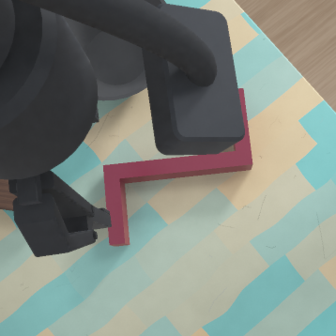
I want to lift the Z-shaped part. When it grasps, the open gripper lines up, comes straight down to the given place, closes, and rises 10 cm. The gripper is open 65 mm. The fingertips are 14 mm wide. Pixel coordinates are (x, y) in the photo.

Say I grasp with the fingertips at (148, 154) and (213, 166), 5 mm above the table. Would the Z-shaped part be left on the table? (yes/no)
yes
